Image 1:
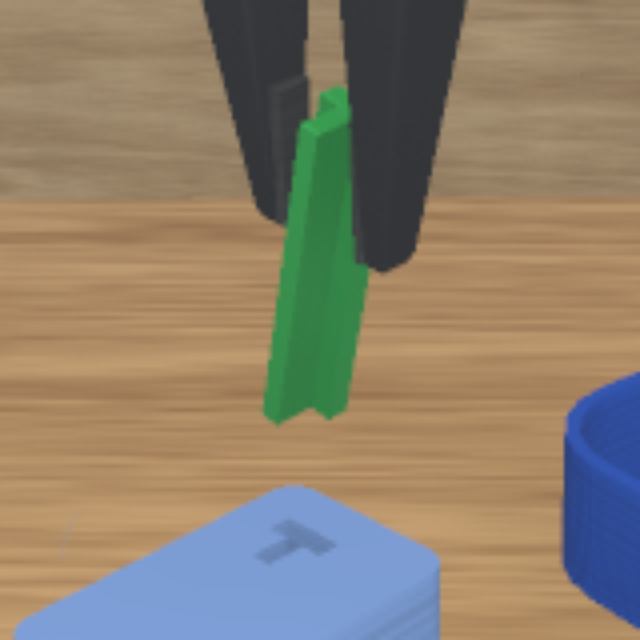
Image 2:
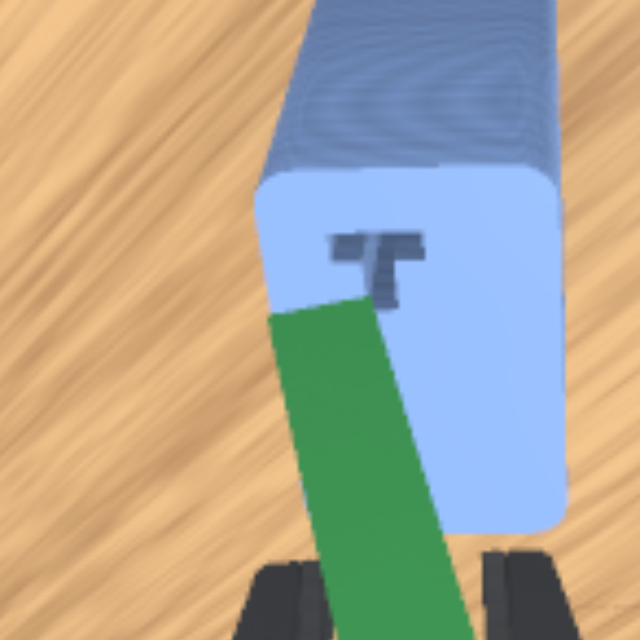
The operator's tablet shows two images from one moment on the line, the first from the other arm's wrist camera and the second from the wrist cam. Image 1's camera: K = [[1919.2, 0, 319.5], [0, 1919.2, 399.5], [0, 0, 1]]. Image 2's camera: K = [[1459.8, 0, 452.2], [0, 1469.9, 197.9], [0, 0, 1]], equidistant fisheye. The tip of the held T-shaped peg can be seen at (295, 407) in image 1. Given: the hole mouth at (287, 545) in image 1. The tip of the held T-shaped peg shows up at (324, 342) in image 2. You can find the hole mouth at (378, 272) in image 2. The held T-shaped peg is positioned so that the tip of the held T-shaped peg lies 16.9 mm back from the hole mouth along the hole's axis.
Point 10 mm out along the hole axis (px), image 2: (368, 336)
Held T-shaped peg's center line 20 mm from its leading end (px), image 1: (313, 282)
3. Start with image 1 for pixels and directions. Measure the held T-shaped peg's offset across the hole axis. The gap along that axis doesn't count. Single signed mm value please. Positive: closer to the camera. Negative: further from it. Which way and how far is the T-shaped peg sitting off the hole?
-5.2
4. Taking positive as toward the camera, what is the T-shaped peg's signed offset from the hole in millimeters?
-5.2 mm
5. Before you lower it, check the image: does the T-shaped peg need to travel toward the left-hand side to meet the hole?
Yes
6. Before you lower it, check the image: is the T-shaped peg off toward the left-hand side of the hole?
No
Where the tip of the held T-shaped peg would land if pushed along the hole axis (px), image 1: (300, 523)
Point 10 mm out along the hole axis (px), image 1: (284, 477)
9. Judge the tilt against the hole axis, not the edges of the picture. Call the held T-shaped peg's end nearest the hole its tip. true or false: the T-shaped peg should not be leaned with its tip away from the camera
true
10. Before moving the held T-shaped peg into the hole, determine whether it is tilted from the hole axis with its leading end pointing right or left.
Left
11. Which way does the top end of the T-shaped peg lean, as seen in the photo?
Right
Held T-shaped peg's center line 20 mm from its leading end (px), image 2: (367, 512)
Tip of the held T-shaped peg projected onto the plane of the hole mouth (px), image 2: (346, 231)
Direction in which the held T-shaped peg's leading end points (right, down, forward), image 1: [-0.12, 0.73, 0.67]
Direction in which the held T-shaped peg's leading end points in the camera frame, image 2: [-0.23, -0.56, 0.79]
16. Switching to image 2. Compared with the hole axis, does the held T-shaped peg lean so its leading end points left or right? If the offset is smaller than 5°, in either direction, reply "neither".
Left
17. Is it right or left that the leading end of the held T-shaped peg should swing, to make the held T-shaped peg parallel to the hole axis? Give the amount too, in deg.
17° right
